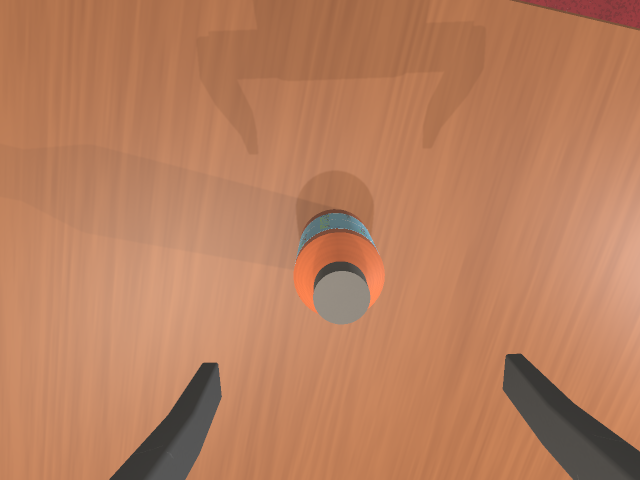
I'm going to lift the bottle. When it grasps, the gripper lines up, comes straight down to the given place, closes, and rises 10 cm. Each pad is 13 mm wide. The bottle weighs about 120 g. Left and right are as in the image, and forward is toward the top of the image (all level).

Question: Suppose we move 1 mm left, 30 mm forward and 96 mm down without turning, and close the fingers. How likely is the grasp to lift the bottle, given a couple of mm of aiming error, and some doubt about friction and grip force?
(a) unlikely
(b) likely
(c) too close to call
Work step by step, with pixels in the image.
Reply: Open fingertips: (258, 223) and (427, 218)
Their height above the table: 79 mm
Way in: clear.
Between the pads: nothing. They close 6 mm to the side of it.
Answer: a

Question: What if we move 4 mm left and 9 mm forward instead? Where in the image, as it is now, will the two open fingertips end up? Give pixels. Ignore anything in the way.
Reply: (206, 354) and (495, 346)

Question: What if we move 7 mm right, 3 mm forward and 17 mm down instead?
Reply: (250, 345) and (503, 337)

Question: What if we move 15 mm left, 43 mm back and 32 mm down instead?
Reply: (208, 426) and (422, 421)

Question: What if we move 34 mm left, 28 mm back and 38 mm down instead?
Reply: (165, 385) and (376, 379)

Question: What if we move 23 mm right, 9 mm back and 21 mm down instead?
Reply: (296, 369) and (537, 362)

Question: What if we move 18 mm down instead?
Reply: (232, 350) and (481, 343)

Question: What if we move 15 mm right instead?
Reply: (266, 380) and (551, 373)

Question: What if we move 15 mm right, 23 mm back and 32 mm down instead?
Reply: (280, 384) and (501, 378)
